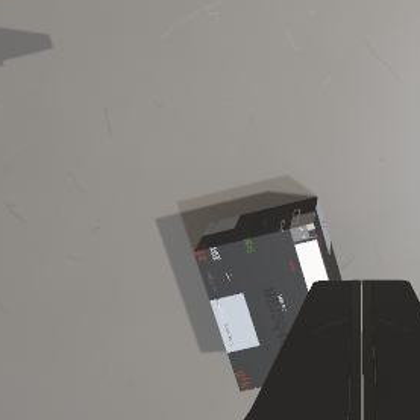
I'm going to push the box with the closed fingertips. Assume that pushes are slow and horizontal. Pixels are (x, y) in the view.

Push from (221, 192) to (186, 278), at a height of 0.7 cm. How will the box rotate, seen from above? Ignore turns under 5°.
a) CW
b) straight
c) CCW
c
